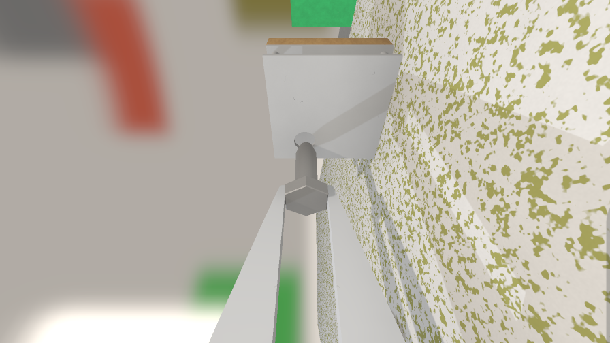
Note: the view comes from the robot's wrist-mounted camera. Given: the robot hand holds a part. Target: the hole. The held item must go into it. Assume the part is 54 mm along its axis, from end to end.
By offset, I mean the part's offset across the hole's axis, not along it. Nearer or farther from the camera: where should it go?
nearer
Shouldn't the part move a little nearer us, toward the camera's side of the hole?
Yes
